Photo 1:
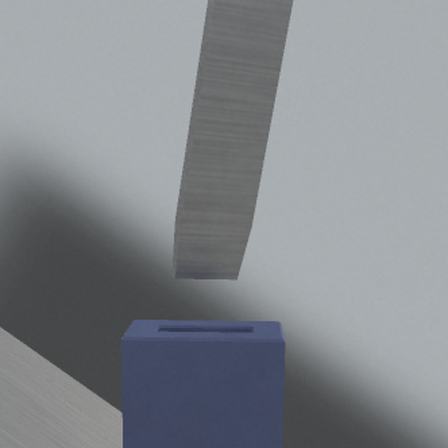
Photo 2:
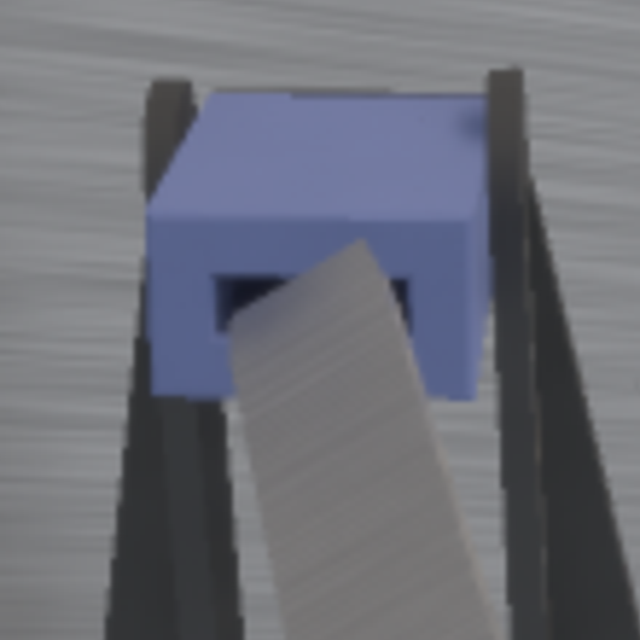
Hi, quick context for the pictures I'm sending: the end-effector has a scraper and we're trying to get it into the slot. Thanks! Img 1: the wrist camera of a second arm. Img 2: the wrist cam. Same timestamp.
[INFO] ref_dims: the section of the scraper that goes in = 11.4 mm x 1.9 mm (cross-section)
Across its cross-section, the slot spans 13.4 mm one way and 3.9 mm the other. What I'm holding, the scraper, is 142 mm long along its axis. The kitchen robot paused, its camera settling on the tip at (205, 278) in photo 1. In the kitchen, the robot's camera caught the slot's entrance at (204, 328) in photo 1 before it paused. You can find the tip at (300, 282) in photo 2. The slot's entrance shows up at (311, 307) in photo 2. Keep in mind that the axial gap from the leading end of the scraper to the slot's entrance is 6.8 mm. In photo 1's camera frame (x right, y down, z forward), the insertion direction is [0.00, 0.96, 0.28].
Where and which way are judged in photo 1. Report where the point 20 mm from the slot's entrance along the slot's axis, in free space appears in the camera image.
(205, 185)

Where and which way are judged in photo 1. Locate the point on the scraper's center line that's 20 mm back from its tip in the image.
(228, 136)

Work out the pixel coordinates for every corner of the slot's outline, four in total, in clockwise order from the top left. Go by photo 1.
(159, 325), (251, 326), (251, 332), (156, 330)

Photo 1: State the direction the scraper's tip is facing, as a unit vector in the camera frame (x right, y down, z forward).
[-0.16, 0.91, 0.39]

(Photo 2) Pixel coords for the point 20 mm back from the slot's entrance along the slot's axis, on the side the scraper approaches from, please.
(287, 379)

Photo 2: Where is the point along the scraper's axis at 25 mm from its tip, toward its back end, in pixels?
(335, 417)

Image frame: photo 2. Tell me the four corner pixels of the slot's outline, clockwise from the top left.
(213, 278), (408, 280), (408, 336), (214, 334)

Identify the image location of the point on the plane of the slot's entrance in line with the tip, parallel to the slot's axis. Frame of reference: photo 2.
(308, 260)

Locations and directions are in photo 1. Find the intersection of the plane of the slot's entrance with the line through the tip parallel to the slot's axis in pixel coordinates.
(204, 324)

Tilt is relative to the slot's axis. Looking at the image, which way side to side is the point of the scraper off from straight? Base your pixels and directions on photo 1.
Left

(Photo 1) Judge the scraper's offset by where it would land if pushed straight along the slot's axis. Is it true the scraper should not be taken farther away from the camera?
Yes

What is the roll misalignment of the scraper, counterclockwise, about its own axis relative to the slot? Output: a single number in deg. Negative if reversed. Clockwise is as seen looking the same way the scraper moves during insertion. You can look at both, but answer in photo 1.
30

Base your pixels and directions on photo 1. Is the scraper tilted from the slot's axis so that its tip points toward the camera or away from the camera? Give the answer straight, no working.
away

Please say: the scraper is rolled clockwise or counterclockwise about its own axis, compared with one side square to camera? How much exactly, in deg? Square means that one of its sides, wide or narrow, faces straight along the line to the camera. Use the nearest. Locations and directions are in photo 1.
30° counterclockwise

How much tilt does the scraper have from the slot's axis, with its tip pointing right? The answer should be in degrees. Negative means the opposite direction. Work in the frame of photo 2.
-9

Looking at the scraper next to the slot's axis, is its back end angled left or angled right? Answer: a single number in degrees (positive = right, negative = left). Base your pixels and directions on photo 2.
9
